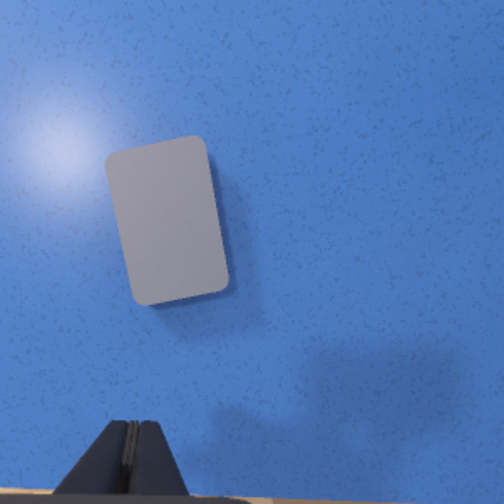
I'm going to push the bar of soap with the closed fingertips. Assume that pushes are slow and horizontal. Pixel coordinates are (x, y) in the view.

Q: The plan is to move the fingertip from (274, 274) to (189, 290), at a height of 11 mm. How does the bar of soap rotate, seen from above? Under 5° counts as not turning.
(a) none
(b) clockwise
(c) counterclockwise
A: b
